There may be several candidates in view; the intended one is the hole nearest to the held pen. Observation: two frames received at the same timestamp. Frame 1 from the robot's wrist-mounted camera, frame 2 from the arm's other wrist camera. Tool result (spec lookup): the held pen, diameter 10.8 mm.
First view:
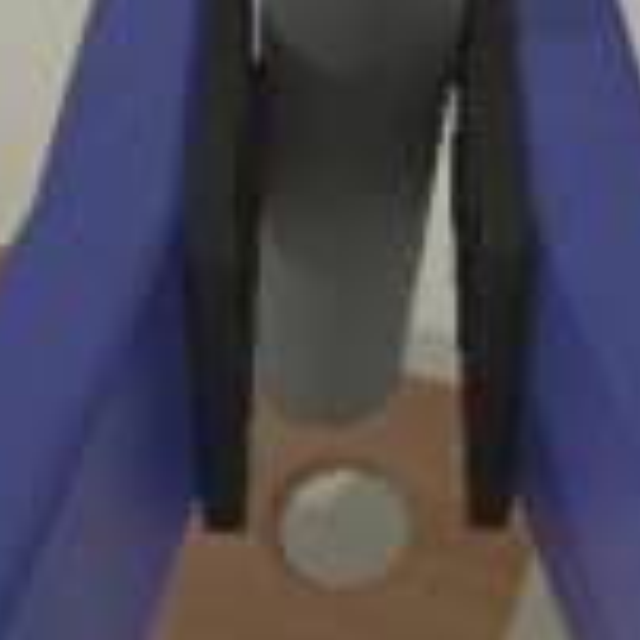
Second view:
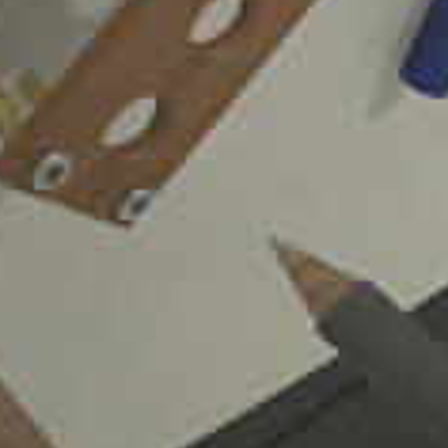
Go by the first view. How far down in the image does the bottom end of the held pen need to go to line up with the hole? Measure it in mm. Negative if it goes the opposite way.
5.0

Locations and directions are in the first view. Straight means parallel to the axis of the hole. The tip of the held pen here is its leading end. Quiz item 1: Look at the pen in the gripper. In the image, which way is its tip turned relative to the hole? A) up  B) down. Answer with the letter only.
B

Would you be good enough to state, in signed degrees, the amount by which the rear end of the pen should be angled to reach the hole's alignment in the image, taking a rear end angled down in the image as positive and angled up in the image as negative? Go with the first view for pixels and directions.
+10°

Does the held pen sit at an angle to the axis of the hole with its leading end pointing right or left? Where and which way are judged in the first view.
left

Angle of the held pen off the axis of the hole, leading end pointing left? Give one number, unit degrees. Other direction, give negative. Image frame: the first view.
6

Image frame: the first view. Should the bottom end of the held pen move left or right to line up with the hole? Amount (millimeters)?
left, 0.1 mm
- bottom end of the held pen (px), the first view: (320, 427)
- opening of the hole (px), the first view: (342, 526)
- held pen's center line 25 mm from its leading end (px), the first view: (332, 307)
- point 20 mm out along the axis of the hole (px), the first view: (324, 497)
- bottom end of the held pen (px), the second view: (269, 237)
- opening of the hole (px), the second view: (139, 130)
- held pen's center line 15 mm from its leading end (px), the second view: (345, 308)
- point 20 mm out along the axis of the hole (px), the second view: (223, 215)
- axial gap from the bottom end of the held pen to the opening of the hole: 25.3 mm
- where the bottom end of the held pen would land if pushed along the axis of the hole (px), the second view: (162, 131)
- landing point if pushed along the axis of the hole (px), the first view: (343, 471)

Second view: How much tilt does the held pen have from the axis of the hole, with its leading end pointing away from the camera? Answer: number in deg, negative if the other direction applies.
-12

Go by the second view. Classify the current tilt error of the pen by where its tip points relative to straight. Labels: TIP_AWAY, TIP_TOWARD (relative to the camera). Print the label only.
TIP_TOWARD
